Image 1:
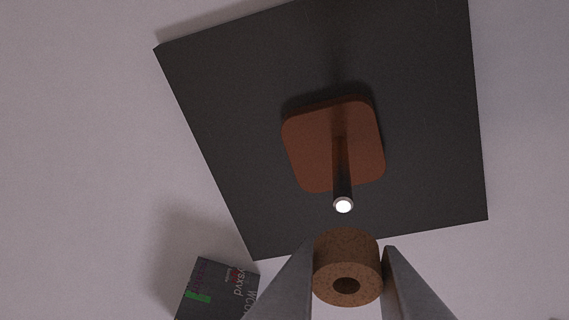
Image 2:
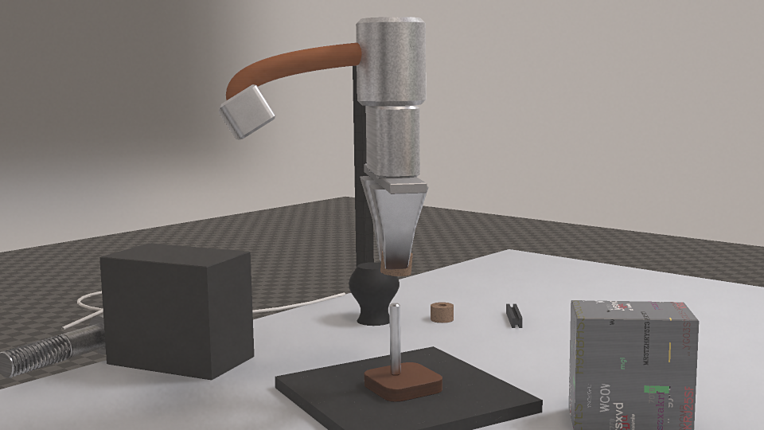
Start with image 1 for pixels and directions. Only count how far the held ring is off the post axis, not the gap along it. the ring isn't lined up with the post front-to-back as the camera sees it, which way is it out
back, away from the camera

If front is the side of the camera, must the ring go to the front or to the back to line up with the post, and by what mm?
To the front, 1 mm.

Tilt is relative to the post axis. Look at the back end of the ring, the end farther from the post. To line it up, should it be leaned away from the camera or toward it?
Toward it

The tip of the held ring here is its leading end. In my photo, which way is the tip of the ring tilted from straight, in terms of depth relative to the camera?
Toward the camera
